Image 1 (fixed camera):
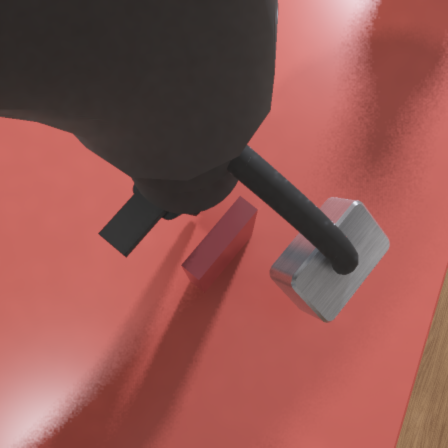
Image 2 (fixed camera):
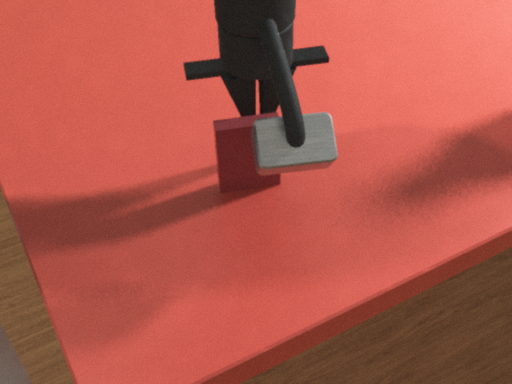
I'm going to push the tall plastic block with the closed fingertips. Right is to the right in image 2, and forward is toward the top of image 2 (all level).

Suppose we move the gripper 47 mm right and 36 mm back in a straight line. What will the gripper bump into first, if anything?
The tall plastic block
